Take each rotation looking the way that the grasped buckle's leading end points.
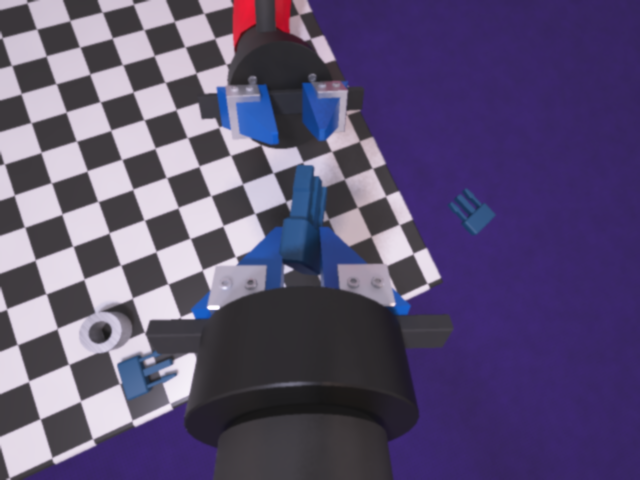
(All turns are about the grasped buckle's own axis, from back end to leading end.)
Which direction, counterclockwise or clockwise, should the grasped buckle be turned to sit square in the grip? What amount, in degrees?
clockwise, 17°
